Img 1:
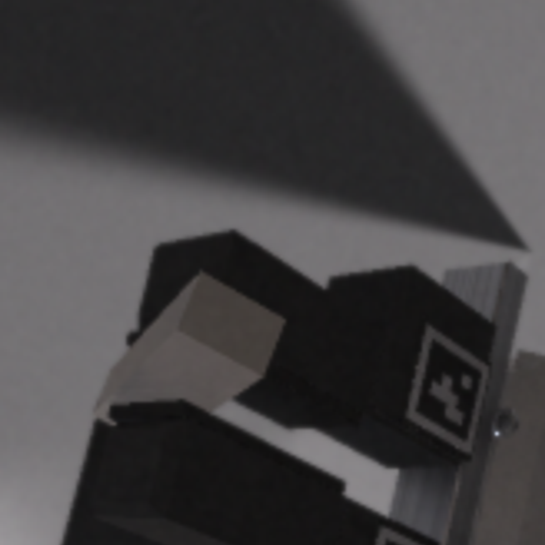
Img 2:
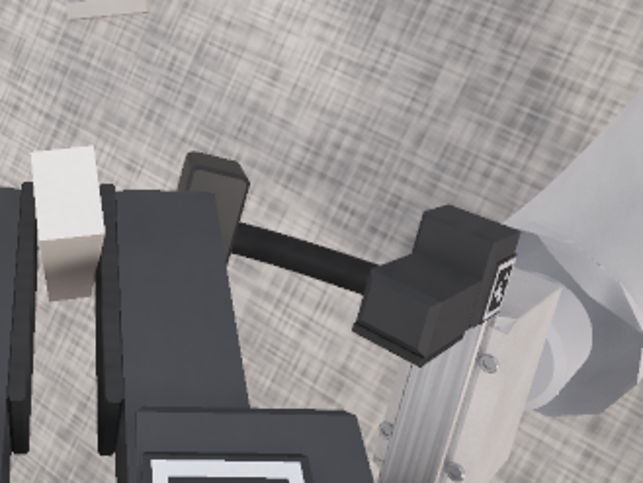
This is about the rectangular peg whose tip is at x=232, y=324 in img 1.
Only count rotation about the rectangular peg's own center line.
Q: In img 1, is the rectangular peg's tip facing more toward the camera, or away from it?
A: toward
